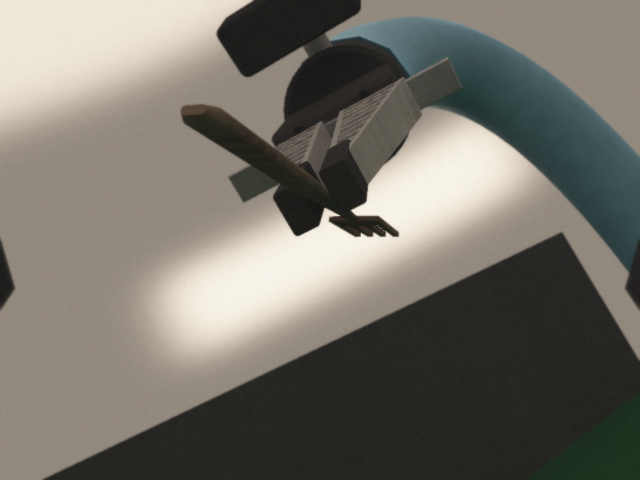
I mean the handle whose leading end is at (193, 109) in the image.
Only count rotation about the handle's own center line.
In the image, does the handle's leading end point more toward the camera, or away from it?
Toward
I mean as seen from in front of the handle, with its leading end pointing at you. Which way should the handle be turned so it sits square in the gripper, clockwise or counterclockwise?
Counterclockwise
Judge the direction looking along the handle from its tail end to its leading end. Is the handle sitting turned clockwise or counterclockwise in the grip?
Counterclockwise
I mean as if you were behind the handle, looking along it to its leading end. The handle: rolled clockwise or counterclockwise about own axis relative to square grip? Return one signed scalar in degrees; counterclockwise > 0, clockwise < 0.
25
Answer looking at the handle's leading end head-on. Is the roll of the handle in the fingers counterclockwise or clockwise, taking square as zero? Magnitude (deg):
25° clockwise
